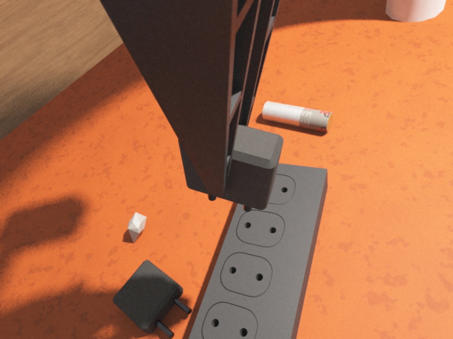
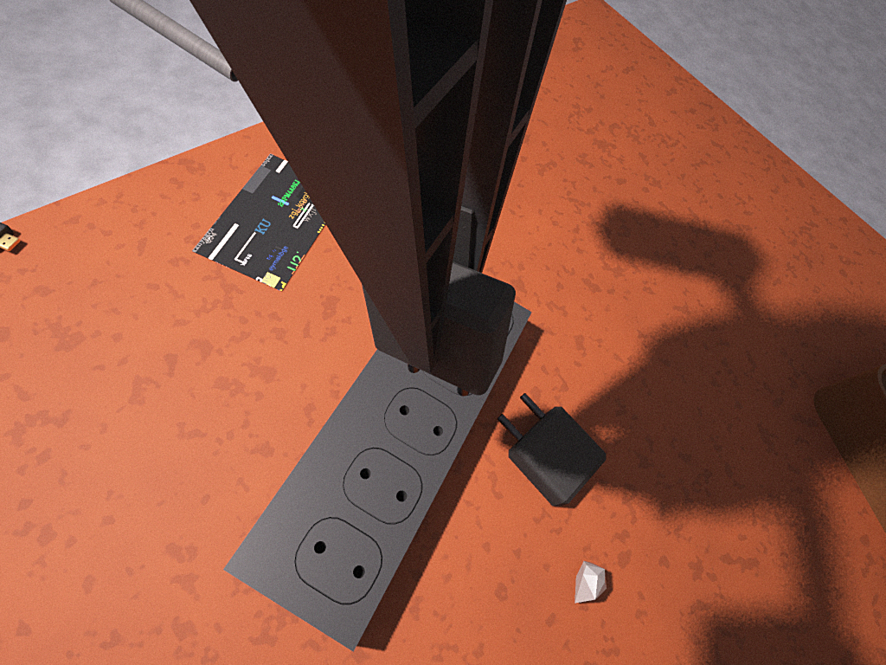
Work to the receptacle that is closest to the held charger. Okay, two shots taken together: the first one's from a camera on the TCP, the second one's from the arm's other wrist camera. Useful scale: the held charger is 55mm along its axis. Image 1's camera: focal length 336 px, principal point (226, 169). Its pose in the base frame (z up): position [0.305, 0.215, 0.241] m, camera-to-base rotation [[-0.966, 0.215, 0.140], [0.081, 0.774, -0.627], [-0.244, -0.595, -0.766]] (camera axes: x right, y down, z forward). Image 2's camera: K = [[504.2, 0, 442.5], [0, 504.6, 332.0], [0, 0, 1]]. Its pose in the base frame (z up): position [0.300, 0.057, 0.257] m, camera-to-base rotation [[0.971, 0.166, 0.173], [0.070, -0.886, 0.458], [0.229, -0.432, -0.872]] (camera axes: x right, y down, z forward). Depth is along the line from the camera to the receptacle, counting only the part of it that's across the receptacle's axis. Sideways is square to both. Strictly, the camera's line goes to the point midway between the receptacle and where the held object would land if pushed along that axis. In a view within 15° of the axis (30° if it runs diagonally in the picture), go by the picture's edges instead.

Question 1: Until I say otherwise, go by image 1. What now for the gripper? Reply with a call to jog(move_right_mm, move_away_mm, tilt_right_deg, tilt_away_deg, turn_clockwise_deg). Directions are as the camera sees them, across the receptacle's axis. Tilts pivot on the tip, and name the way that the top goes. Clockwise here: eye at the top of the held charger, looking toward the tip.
jog(-10.1, -5.4, -11, 10, 0)
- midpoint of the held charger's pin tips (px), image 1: (229, 203)
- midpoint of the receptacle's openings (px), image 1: (245, 273)
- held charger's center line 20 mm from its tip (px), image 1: (230, 183)
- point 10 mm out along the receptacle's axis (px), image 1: (242, 268)
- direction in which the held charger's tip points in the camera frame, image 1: [0.00, 0.55, 0.84]
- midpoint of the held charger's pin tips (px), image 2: (438, 379)
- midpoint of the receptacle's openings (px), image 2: (421, 420)
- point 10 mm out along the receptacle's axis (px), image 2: (425, 414)
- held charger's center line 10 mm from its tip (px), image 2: (438, 365)
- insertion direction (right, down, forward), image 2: [-0.23, 0.43, 0.87]
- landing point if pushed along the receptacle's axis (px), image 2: (403, 435)
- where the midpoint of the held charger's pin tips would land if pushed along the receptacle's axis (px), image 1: (255, 259)
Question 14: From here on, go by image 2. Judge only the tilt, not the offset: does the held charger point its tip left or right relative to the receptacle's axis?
right
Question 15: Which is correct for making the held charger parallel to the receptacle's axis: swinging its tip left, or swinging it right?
left
